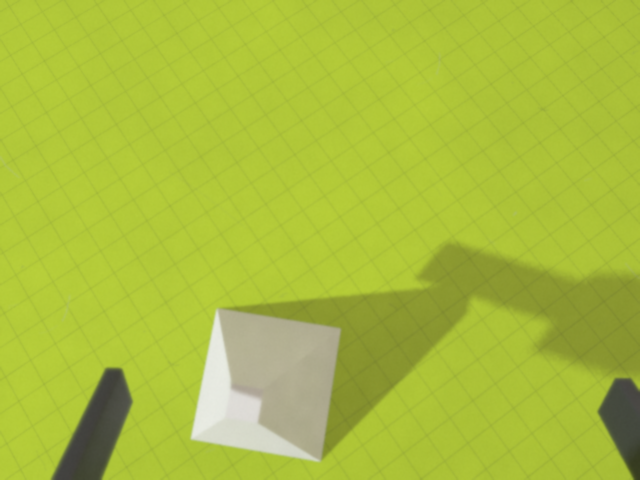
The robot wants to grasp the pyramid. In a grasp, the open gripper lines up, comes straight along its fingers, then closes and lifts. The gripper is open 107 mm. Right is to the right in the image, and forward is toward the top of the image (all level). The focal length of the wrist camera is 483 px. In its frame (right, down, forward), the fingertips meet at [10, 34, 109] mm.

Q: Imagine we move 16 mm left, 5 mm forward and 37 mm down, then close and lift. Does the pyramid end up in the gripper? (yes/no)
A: yes

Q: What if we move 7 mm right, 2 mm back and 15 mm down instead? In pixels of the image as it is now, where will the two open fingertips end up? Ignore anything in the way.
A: [178, 385] and [598, 393]

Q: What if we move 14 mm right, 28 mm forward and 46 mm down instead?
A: [233, 282] and [558, 288]

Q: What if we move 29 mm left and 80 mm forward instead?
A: [39, 61] and [455, 67]

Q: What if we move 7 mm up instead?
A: [117, 388] and [623, 398]

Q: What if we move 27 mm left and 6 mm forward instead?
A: [12, 358] and [481, 367]
